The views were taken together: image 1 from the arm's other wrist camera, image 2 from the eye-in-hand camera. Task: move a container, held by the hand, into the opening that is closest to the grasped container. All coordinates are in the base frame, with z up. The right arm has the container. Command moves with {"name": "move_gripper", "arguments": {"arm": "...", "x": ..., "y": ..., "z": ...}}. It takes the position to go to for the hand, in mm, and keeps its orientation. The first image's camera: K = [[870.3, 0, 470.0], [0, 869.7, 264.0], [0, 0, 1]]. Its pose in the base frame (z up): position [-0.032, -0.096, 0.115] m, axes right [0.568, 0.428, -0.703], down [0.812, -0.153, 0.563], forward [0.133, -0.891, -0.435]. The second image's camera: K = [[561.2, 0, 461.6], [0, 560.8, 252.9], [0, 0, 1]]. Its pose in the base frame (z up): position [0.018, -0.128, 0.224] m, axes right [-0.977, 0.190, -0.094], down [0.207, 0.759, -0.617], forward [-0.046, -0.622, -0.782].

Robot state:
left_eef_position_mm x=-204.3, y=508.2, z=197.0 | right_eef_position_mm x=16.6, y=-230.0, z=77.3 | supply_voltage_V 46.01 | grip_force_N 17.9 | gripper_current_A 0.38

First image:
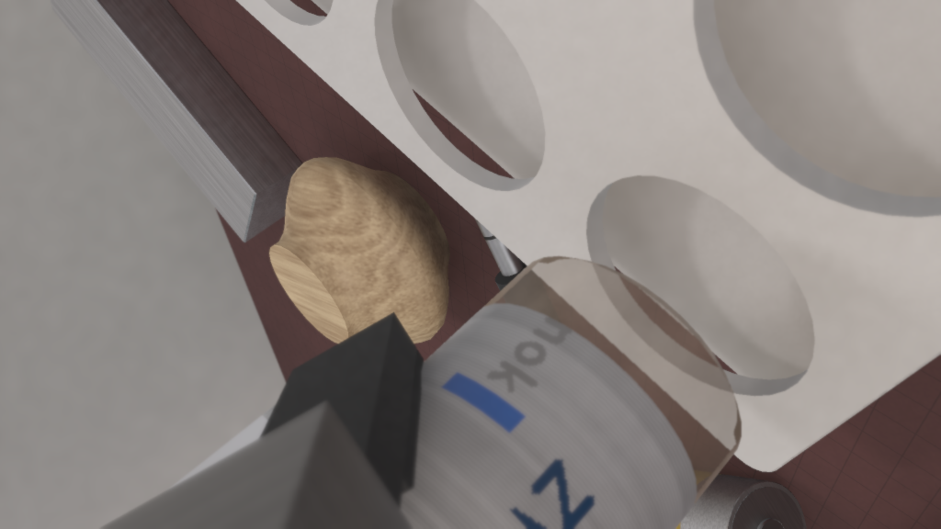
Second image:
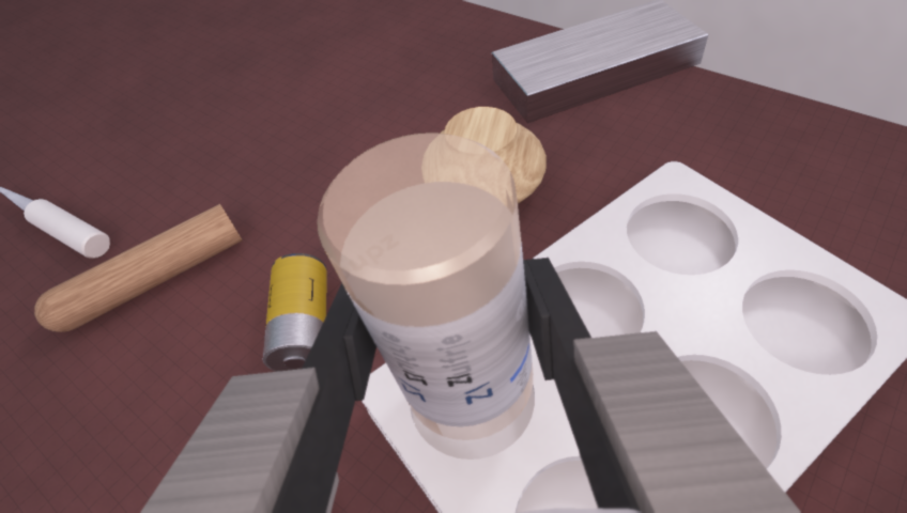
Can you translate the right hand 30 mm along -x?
{"name": "move_gripper", "arguments": {"arm": "right", "x": -13.4, "y": -230.0, "z": 77.3}}
